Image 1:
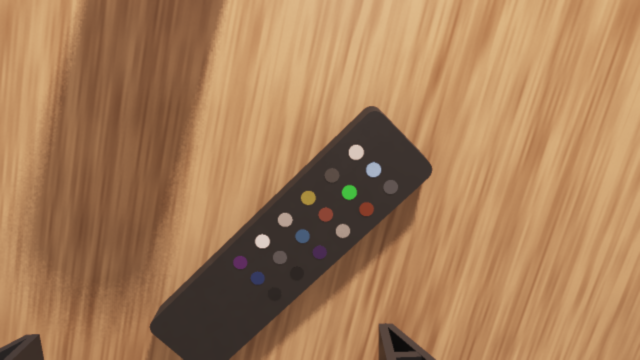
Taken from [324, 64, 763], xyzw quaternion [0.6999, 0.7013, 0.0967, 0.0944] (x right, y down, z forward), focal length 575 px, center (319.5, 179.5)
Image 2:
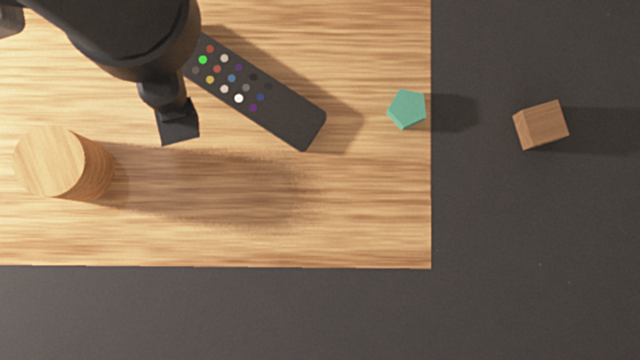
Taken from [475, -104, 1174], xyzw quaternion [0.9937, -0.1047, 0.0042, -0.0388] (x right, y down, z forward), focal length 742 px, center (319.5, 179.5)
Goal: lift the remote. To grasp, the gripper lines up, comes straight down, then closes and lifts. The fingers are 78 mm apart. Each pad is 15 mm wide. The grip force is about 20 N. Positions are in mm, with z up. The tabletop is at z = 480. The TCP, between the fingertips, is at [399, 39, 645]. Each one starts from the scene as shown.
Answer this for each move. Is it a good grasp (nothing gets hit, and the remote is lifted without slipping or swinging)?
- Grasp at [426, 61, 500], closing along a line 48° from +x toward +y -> No
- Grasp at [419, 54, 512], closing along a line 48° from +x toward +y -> No
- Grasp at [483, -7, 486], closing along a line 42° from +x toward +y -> Yes
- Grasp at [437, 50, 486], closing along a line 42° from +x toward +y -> Yes
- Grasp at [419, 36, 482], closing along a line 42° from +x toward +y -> No
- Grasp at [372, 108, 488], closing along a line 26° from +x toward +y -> No
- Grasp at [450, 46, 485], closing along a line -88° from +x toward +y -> No
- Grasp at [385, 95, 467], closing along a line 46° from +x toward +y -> No
